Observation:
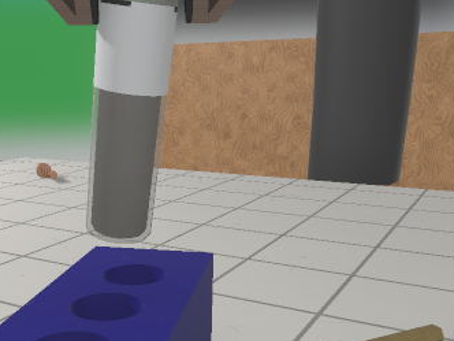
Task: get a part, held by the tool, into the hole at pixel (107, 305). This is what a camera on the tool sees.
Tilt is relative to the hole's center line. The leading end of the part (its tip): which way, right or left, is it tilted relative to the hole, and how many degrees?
Left, 7°

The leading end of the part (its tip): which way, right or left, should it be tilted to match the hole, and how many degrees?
Right, 7°

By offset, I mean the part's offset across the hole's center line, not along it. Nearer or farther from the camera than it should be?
farther

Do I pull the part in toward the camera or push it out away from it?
Pull it in toward the camera, 10 mm.

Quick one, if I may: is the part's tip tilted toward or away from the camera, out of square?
Away

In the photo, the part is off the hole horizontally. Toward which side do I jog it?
The left side

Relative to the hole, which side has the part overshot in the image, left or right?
Right

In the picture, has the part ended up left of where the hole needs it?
No
